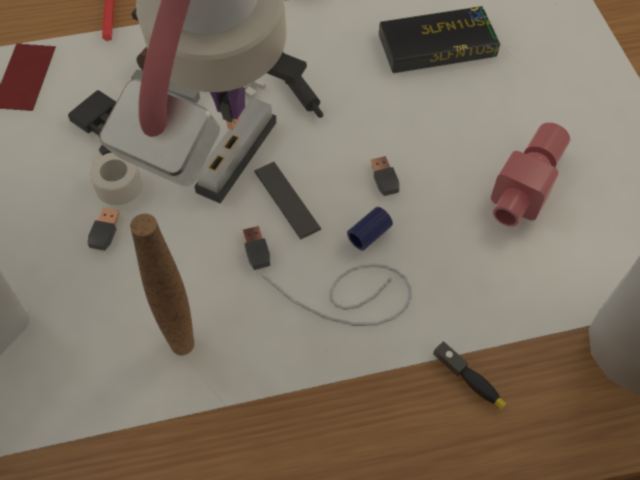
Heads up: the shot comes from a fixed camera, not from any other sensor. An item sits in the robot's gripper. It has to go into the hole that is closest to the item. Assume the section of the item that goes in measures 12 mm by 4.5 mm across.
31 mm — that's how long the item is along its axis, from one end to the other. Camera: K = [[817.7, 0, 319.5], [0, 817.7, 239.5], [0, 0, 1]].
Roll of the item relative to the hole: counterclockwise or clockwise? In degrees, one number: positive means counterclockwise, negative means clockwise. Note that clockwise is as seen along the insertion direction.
0

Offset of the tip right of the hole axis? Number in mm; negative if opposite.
3.8

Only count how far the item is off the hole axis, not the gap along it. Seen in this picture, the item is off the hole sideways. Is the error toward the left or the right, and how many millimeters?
Toward the right, 3.8 mm

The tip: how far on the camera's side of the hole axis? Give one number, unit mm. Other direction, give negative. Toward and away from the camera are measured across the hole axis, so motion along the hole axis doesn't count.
-3.3

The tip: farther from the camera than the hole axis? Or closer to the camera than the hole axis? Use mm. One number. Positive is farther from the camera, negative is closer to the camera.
3.3

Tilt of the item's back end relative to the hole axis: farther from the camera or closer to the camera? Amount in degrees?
6° closer

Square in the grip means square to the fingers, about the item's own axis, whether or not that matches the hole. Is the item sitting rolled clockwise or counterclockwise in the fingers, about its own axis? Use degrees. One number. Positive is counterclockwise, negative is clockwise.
0

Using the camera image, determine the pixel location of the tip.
(234, 123)

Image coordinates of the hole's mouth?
(231, 142)

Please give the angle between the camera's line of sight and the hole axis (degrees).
39

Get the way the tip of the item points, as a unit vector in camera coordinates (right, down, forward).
[0.01, 0.43, 0.90]

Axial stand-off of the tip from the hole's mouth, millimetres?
16.7 mm

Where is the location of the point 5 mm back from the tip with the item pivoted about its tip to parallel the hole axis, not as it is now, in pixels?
(233, 118)

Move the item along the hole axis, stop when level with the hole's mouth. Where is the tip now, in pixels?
(236, 138)
